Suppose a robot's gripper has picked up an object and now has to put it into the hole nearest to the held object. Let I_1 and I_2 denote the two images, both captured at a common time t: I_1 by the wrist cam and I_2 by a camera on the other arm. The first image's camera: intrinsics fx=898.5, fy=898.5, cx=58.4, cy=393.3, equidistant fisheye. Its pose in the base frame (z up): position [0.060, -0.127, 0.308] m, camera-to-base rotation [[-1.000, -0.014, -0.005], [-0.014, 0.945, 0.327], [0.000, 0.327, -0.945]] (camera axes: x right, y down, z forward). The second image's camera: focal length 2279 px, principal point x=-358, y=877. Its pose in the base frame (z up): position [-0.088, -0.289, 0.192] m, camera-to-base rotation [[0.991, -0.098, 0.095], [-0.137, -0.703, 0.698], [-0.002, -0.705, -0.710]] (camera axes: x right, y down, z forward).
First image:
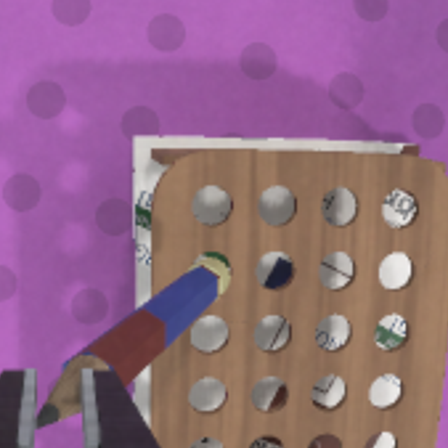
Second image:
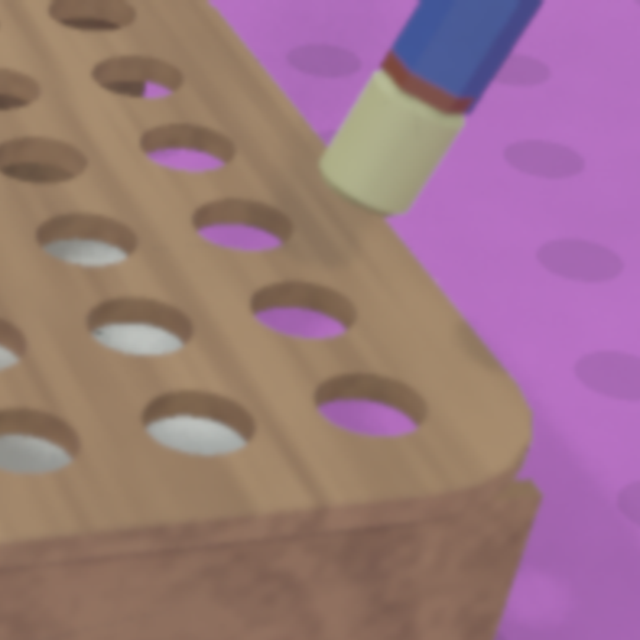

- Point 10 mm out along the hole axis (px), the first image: x=217, y=278
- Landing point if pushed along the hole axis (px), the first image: x=203, y=266
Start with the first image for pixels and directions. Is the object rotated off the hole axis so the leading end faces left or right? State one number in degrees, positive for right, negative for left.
+22
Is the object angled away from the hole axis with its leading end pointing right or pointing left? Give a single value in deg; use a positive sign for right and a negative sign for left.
+22
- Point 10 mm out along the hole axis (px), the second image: x=322, y=227
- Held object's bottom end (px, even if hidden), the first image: x=211, y=276
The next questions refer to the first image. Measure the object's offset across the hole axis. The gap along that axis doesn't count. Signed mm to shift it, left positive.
-3 mm
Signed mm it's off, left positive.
3 mm
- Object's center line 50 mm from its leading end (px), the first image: x=163, y=317
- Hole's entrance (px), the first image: x=211, y=271
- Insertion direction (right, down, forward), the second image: [0.00, 0.70, 0.71]
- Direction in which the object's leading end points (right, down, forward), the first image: [0.37, -0.30, 0.88]
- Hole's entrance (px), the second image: x=303, y=309
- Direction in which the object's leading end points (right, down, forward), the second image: [-0.36, 0.69, 0.62]
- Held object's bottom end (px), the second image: x=358, y=194
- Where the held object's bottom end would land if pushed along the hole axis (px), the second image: x=329, y=314
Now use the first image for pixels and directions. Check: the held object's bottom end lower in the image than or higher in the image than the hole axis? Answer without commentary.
Higher
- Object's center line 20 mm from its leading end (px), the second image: x=469, y=19
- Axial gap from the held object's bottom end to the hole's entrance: 15 mm
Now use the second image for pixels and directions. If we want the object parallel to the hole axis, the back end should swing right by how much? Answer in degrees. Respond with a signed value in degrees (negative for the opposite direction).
-19
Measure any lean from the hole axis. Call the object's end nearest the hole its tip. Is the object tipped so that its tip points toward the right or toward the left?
Its tip points toward the left.
